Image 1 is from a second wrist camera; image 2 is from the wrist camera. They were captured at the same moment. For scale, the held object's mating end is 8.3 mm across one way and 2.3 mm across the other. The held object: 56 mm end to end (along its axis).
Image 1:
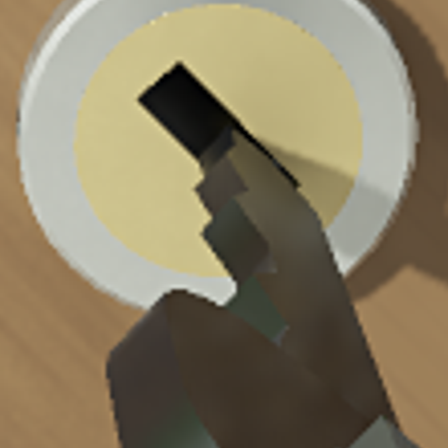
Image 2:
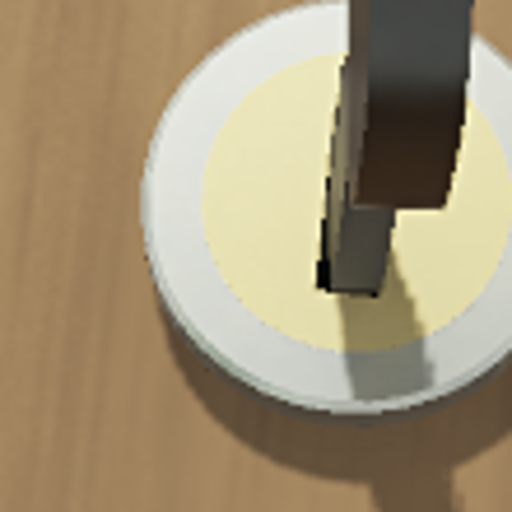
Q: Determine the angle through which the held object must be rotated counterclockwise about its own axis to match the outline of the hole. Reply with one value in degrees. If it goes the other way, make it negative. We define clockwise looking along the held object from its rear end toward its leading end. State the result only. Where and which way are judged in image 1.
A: -6
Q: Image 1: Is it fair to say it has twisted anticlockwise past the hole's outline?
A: Yes
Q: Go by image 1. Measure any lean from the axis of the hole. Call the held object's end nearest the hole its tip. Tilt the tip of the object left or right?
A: Right
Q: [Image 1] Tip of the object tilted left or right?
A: Left
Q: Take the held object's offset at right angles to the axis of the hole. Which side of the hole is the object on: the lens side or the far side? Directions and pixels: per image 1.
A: the far side
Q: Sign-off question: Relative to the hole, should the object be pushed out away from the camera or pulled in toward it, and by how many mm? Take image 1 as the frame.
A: In toward the camera, 1 mm
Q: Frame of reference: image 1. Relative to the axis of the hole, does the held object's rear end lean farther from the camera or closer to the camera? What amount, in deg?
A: 1° closer
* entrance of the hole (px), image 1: (218, 141)
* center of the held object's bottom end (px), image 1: (231, 157)
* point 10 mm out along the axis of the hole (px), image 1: (233, 216)
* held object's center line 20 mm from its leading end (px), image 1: (282, 307)
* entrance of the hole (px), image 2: (356, 200)
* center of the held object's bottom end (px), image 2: (354, 220)
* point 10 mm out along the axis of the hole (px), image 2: (356, 133)
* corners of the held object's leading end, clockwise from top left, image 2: (328, 193), (379, 194), (379, 246), (328, 246)
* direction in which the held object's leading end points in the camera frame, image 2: [-0.06, 0.16, 0.99]
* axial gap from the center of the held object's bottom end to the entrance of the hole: 0 mm
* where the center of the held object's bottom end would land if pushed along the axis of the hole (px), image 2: (354, 221)
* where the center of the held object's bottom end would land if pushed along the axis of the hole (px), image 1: (231, 155)
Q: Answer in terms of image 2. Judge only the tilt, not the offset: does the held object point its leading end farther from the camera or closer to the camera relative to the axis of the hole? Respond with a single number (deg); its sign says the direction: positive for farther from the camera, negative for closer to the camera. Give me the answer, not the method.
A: 1
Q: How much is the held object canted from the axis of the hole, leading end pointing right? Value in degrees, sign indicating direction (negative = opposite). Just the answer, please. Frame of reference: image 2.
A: -2
